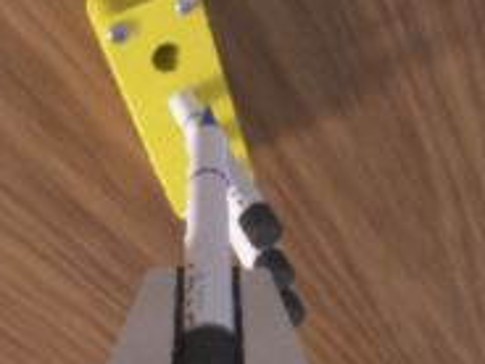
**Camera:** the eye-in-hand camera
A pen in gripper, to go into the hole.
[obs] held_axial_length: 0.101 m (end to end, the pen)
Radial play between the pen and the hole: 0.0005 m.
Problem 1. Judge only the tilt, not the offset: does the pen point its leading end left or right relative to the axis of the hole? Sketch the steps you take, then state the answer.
Leading end at (208, 106)
50 mm back along its center line: (208, 208)
If it were straight, that would be at (274, 203)
The difference has a component of 63.5 px left
At about 4.0 px/mm, that's 63.5 / 4.0 = 15.9 mm
Its rear end leans asin(15.9 / 50) = 19° that way, so its leading end points right
Answer: right
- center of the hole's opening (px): (167, 58)
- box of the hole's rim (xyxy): [151, 42, 182, 73]
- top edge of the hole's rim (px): (166, 42)
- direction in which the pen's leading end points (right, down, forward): [0.00, -0.62, 0.79]
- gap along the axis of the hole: 34.6 mm
